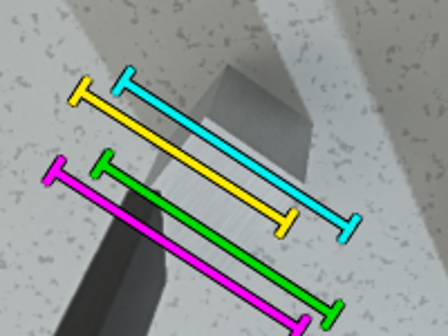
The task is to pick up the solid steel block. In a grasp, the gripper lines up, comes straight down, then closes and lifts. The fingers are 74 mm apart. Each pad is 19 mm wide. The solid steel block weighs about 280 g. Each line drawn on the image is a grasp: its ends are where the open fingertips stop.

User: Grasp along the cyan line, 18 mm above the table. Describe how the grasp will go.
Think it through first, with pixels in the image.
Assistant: Open fingertips: (123, 81) and (349, 228)
Way in: clear.
The fingers overlap it by 15 mm from their tips.
Width at the pads: 30 mm
Once gripped, the pads press on it head-on.
Weight: about 280 g
Center of mass: (226, 167), 6 mm horizontally from the middle of where it's gripped
The pads can hold that.
Answer: It's held firmly, and lifts cleanly.
